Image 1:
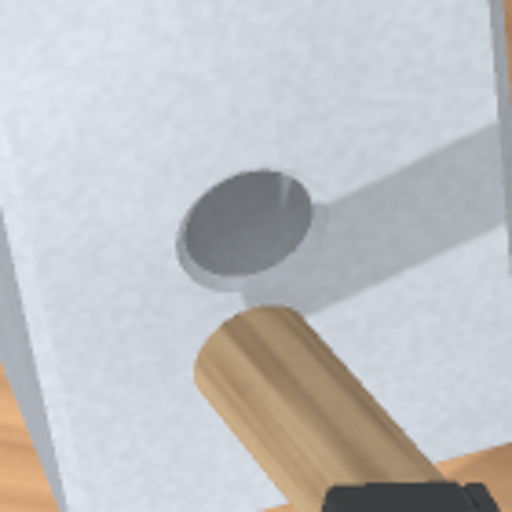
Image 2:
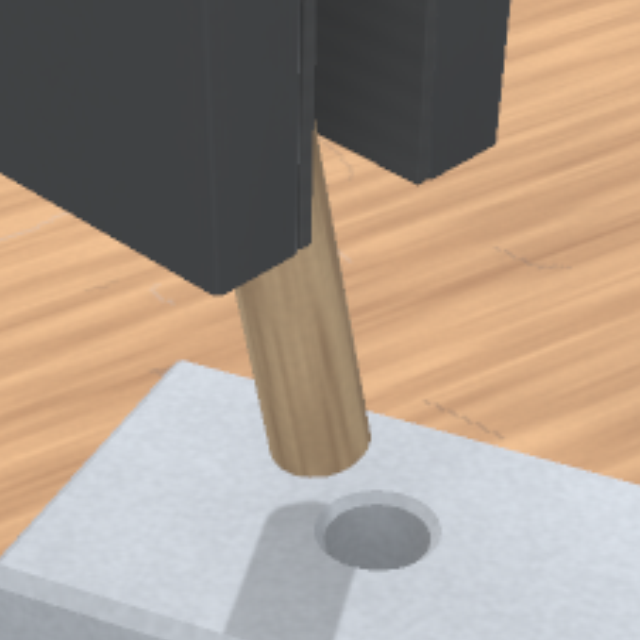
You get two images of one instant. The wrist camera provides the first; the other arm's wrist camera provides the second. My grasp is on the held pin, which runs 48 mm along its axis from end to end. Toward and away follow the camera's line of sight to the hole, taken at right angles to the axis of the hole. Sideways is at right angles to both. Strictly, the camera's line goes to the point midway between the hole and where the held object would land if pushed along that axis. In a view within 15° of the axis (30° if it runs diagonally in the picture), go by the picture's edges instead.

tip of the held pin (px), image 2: (321, 450)
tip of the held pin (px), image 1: (243, 345)
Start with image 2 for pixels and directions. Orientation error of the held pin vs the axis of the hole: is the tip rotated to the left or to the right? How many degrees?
right, 8.1 deg
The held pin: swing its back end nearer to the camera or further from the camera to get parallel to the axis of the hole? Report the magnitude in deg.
further, 7.5 deg
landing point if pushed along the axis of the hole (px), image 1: (225, 311)
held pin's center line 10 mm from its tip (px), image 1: (323, 441)
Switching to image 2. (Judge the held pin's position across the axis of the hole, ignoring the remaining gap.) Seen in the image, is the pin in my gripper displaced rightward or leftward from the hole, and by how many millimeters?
Leftward, 4.1 mm
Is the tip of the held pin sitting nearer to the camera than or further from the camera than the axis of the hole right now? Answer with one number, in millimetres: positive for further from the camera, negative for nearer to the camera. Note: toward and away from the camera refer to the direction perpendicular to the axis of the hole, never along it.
4.3
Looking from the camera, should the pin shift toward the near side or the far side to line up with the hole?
Near side
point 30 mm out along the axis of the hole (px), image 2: (385, 167)
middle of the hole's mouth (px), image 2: (377, 529)
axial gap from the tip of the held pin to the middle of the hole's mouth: 3.8 mm
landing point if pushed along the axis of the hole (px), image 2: (321, 491)
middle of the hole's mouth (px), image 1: (252, 230)
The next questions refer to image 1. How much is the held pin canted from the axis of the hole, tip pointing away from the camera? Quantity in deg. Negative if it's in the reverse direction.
-6.8
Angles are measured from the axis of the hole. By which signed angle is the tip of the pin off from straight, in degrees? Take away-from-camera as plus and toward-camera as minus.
-6.8°
